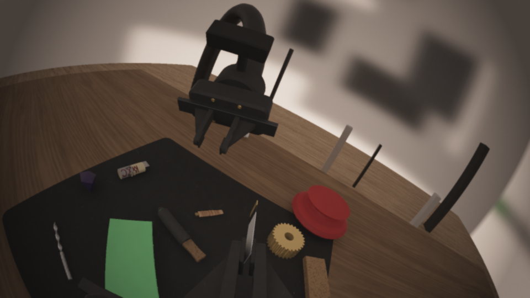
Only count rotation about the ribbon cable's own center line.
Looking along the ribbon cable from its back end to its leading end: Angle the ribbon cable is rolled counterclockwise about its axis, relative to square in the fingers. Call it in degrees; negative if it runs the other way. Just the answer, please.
-15
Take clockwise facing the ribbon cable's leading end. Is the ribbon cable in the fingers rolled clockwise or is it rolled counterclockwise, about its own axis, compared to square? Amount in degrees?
Counterclockwise, 15°
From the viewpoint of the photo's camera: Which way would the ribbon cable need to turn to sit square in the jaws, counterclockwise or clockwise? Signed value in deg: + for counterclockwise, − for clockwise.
15
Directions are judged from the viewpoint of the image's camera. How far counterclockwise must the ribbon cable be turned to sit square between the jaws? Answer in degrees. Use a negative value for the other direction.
15
